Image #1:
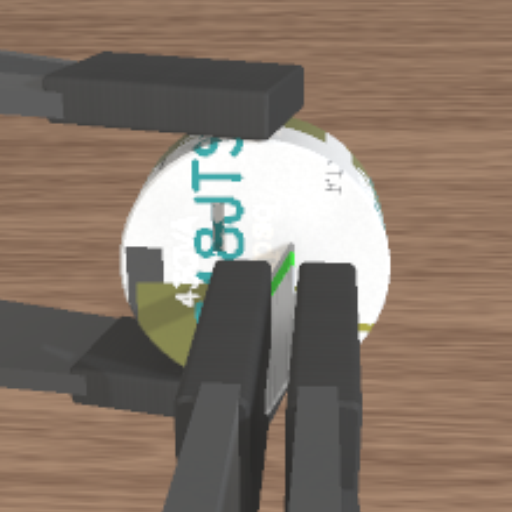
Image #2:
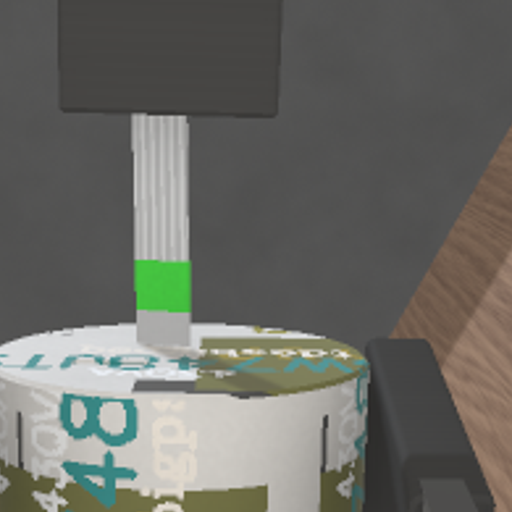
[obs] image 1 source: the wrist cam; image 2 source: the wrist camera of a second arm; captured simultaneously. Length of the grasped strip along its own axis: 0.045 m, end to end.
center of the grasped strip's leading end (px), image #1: (281, 261)
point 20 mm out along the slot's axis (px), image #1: (205, 277)
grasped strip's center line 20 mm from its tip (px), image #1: (281, 310)
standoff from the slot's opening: 0.3 mm
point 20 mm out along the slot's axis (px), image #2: (109, 179)
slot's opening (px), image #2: (111, 362)
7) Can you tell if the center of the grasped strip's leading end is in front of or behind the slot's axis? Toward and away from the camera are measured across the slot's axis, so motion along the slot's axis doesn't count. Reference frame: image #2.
behind
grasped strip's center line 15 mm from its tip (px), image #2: (161, 217)
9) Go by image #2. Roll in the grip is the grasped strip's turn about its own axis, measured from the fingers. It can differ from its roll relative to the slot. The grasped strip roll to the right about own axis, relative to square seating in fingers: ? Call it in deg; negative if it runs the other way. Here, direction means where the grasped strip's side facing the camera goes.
-29
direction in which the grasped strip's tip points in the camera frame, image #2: [0.01, 0.98, 0.20]
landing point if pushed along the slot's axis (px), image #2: (163, 346)
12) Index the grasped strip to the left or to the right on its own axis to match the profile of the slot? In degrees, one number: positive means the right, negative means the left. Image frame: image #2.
29
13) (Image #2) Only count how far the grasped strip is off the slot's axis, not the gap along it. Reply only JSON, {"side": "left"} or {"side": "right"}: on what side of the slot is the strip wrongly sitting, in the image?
{"side": "right"}
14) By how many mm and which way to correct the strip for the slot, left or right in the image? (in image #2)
6.0 mm left
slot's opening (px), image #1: (217, 228)
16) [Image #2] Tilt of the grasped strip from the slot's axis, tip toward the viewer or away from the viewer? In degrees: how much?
2° toward
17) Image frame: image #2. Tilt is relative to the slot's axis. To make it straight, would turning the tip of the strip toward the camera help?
No
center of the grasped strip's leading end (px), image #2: (163, 344)
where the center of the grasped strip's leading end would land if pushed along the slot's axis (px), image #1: (281, 260)
